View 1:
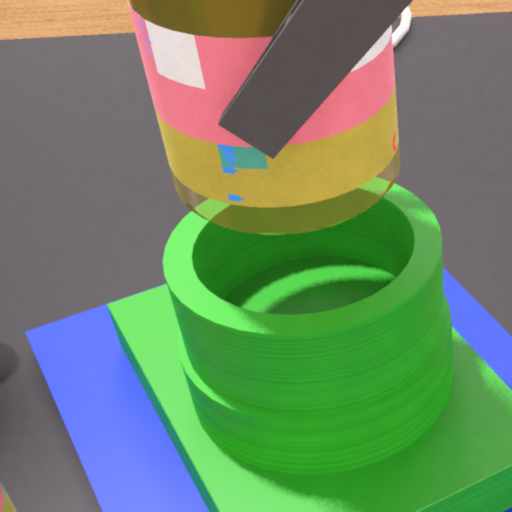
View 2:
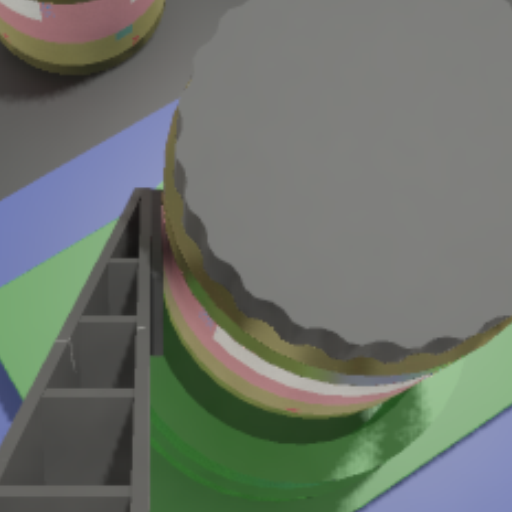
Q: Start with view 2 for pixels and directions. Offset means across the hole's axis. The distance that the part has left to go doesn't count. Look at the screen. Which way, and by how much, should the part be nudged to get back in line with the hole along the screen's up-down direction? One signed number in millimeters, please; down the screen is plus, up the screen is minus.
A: +1 mm
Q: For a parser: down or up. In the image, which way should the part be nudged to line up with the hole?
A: down
